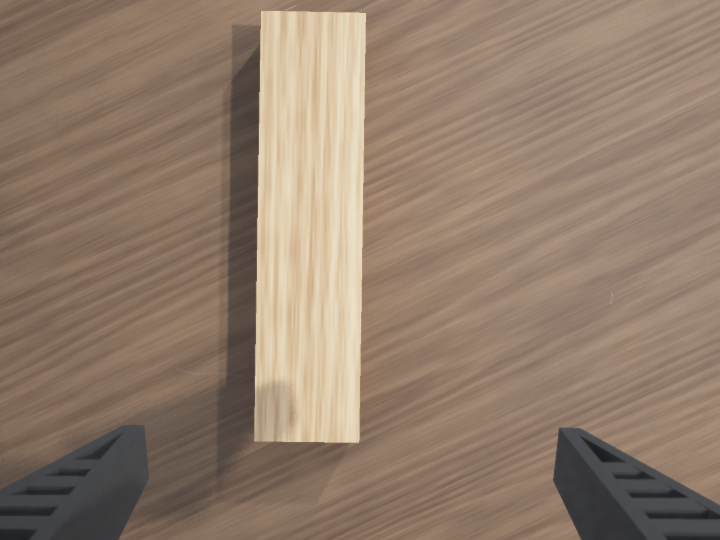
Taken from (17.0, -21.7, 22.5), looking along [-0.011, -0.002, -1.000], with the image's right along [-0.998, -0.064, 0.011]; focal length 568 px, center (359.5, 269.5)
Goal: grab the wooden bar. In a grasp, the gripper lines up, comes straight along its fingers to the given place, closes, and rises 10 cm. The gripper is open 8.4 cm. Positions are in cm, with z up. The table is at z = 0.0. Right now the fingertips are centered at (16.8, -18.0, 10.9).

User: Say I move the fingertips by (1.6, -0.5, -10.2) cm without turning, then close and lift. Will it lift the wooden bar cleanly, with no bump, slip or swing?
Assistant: Yes.

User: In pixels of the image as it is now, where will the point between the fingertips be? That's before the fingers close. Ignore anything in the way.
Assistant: (311, 351)

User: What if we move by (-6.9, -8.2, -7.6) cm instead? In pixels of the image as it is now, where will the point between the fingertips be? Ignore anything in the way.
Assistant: (569, 152)

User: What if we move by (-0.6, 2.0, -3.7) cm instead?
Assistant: (368, 485)
